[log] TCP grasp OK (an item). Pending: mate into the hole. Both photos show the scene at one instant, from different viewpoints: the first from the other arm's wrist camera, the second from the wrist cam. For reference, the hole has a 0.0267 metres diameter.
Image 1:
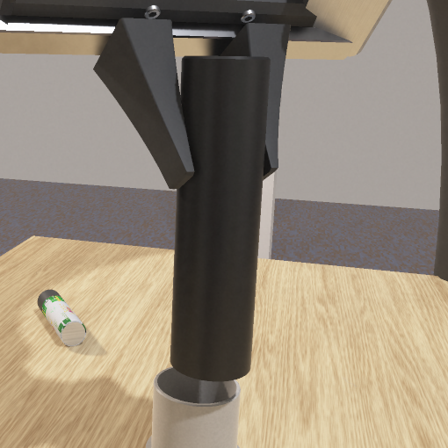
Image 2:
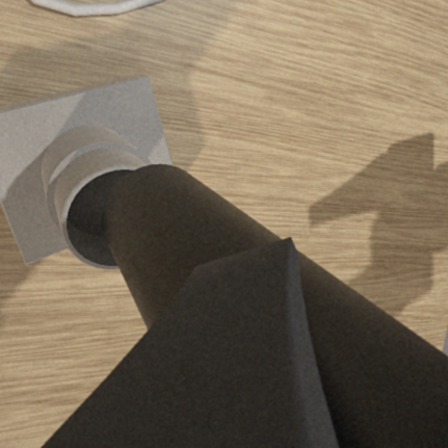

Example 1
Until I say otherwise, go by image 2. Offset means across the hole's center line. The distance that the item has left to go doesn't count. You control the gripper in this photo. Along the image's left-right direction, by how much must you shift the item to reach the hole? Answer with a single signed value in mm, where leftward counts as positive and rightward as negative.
+6.6 mm
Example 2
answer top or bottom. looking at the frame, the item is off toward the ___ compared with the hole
top
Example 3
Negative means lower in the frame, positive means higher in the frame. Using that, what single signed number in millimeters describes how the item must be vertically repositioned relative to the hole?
-3.4 mm
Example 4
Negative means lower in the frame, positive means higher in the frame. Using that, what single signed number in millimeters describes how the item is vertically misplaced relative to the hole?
+3.4 mm
